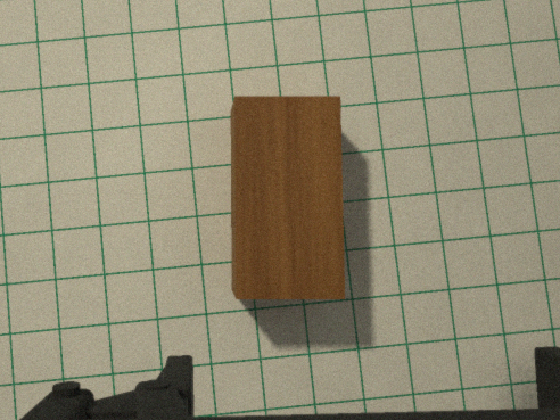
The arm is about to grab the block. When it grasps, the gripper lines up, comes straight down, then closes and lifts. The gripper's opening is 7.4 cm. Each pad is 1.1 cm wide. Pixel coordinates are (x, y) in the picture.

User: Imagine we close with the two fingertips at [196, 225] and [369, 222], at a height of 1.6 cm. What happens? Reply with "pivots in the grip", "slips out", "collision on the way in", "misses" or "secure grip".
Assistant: secure grip
